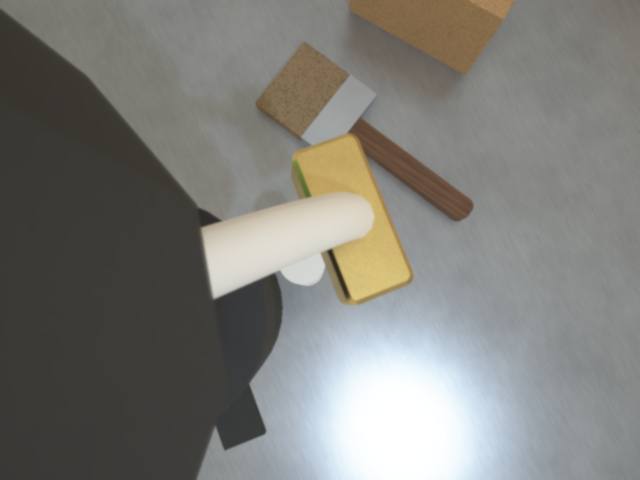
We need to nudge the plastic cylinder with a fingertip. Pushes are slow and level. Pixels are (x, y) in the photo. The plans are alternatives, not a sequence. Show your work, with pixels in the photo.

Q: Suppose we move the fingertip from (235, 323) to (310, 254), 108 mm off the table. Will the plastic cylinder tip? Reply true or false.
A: Center of mass: (304, 265)
The push is 108 mm up, and the edge of the base is 13 mm past the center of mass.
Tipping takes table friction over about 0.1, and most tables have more.
Answer: true

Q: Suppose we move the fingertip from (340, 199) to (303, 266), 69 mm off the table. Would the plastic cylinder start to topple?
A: Center of mass: (304, 265)
The push is 69 mm up, and the edge of the base is 13 mm past the center of mass.
Tipping takes table friction over about 0.2, and most tables have more.
Answer: Yes.
